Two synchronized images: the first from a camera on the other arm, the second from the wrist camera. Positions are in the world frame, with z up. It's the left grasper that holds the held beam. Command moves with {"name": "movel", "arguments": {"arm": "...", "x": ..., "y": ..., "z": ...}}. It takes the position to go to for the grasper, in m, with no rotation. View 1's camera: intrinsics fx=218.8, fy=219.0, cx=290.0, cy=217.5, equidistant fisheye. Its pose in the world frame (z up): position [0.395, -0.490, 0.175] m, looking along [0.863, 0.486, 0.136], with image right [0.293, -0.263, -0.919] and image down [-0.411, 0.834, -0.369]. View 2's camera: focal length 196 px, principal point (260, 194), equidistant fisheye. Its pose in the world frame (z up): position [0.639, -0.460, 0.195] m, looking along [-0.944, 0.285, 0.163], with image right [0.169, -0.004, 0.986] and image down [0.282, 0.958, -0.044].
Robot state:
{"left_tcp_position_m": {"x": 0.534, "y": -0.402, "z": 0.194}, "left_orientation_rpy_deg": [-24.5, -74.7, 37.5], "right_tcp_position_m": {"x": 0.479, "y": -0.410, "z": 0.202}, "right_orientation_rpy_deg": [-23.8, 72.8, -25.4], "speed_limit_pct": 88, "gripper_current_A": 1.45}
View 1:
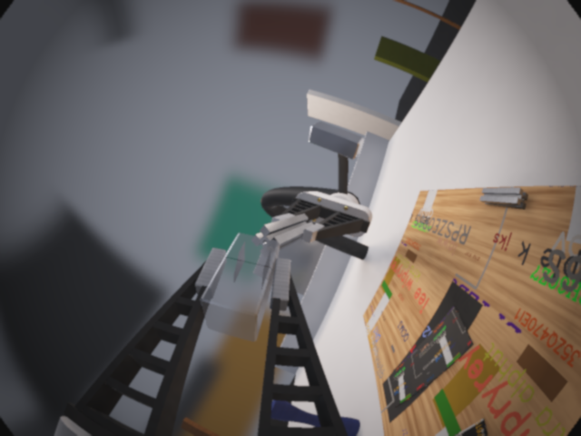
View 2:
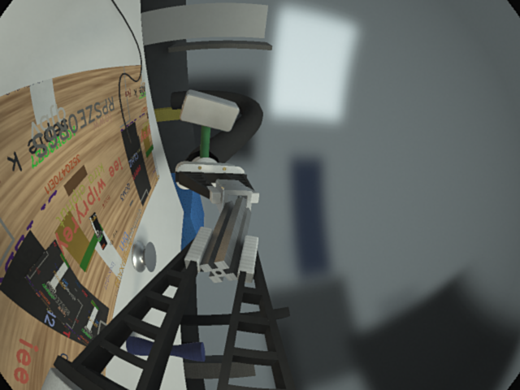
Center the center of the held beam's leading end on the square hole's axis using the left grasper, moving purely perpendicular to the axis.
{"name": "movel", "arguments": {"arm": "left", "x": 0.534, "y": -0.401, "z": 0.195}}
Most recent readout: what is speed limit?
88%
